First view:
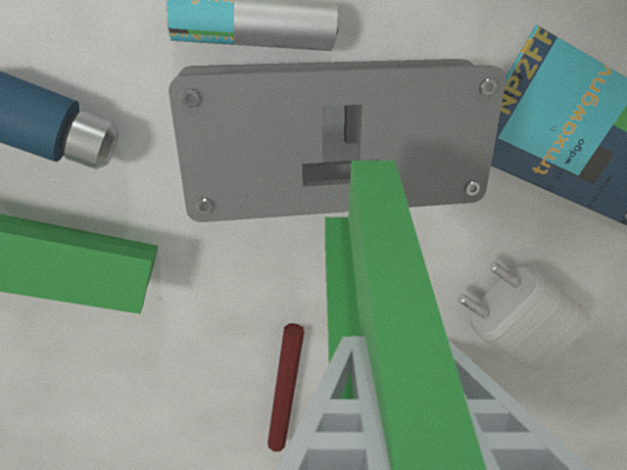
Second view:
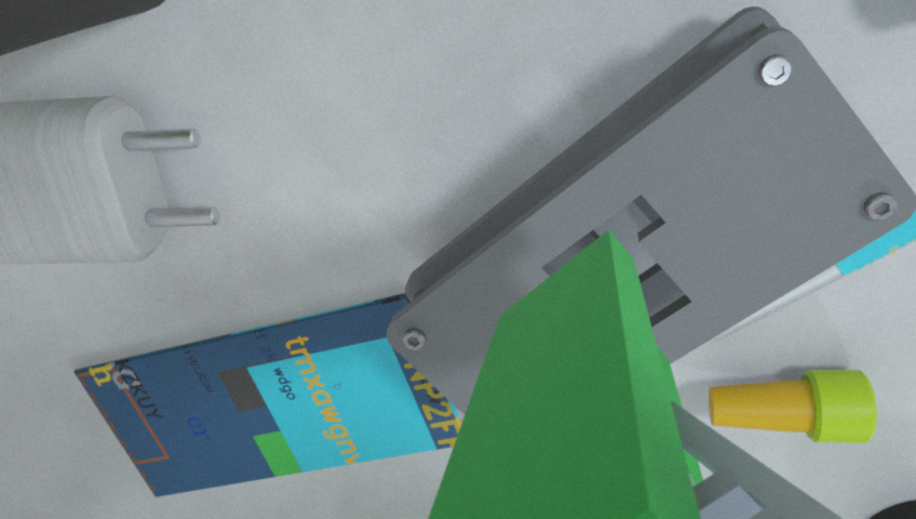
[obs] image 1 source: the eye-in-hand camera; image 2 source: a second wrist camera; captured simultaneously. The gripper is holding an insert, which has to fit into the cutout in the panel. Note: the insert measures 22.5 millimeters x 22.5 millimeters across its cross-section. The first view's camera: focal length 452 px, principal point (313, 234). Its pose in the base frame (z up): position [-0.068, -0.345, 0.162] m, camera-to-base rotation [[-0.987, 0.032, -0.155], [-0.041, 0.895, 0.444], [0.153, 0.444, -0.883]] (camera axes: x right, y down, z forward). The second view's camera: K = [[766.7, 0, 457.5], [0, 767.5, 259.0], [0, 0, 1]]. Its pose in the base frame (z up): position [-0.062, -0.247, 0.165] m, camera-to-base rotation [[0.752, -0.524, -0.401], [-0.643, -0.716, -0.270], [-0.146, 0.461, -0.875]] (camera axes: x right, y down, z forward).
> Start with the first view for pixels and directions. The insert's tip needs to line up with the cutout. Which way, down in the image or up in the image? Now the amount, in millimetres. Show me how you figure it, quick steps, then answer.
Tip at (369, 200), cutout at (341, 146)
Gap along the axis ≈ 24.7 mm
Pushed straight in, it lands at (348, 169)
Its miss has a component of 23.4 px down in the image
Scale that way ≈ 3.27 px/mm
Offset = 23.4 / 3.27 = 7.2 mm
Answer: up, 7.2 mm
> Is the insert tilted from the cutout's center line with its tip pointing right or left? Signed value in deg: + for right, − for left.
9
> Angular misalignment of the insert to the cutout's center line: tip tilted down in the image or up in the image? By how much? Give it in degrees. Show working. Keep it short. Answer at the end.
Tip at (369, 200)
50 mm back along its center line: (399, 366)
If it were straight, that would be at (454, 321)
The difference has a component of 46.8 px down in the image
At about 4.95 px/mm, that's 46.8 / 4.95 = 9.5 mm
Its back end leans asin(9.5 / 50) = 11° that way, so its tip points up in the image
Answer: up, 11 deg
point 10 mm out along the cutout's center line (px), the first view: (349, 156)
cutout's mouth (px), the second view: (629, 275)
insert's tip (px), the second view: (598, 326)
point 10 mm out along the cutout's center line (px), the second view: (632, 302)
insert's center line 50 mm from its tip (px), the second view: (606, 489)
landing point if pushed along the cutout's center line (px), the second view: (596, 255)
